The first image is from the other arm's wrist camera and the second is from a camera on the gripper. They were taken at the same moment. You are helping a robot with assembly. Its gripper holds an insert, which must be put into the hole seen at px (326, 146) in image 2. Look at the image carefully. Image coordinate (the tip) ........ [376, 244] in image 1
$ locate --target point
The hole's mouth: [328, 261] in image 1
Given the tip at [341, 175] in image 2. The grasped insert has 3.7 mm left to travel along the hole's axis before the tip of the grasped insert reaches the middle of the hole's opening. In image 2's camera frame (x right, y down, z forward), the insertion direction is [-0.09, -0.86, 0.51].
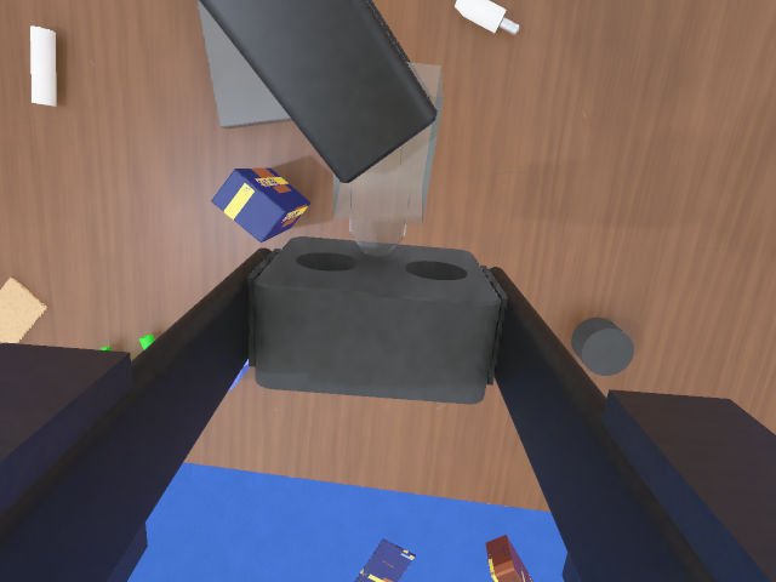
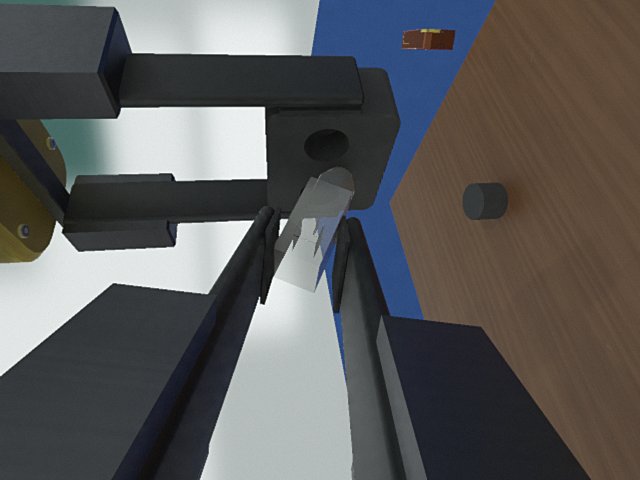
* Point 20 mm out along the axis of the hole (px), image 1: [331, 180]
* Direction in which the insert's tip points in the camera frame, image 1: [-0.08, 0.69, 0.72]
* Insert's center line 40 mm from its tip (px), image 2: [299, 261]
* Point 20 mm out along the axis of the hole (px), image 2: [332, 190]
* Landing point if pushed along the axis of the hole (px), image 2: [340, 168]
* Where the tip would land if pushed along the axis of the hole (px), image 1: [375, 258]

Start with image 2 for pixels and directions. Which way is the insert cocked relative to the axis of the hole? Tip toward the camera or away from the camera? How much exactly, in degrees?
Away, 5 degrees

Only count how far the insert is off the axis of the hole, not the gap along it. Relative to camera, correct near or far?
Near

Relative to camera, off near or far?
Far

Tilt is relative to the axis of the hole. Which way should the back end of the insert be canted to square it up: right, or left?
It should be canted right.

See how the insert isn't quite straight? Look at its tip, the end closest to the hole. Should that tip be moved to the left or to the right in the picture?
Left

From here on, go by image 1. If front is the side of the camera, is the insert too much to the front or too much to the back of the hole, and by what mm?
Too much to the back, 5.6 mm.
